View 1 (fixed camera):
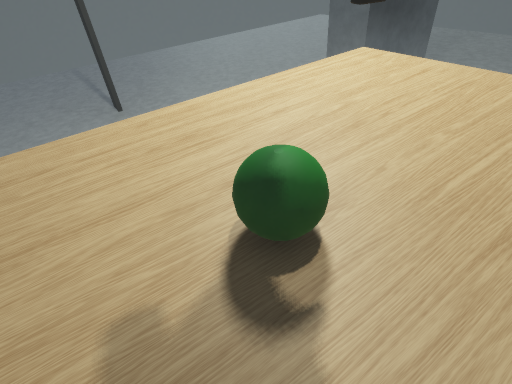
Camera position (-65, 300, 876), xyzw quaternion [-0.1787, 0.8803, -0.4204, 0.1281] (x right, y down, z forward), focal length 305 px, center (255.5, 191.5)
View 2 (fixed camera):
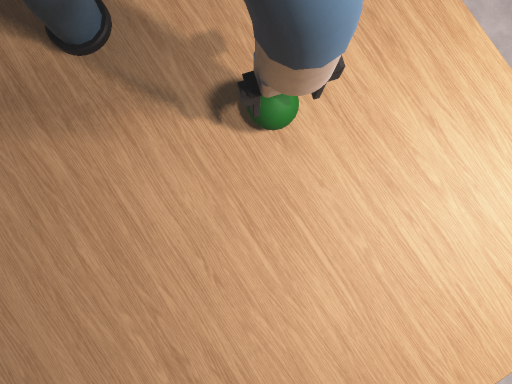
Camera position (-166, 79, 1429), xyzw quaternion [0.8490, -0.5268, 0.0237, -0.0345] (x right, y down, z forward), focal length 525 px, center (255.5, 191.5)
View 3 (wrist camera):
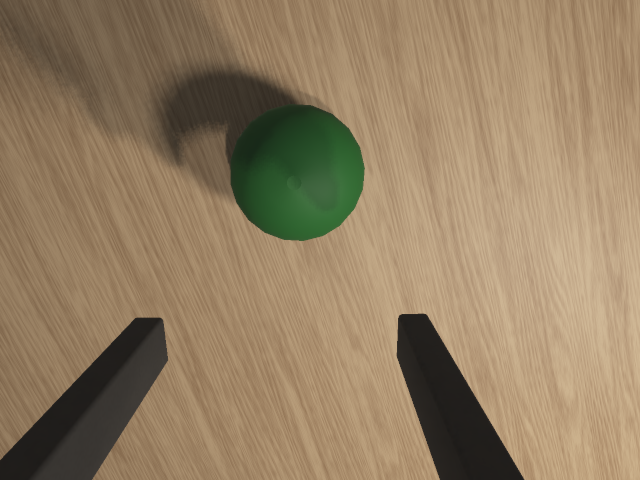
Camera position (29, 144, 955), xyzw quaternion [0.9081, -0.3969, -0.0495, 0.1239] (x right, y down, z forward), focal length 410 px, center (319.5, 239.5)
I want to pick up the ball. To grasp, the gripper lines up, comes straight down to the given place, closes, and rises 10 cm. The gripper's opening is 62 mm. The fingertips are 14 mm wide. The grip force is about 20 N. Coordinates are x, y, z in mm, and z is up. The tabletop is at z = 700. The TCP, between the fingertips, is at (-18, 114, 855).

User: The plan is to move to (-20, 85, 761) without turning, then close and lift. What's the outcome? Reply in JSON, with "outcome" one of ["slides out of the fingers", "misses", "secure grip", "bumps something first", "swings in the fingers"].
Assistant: {"outcome": "misses"}

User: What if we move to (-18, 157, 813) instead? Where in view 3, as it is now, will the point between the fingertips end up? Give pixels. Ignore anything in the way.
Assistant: (199, 202)

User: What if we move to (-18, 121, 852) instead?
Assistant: (262, 314)

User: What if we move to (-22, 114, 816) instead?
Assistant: (283, 291)

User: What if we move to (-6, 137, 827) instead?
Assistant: (259, 225)
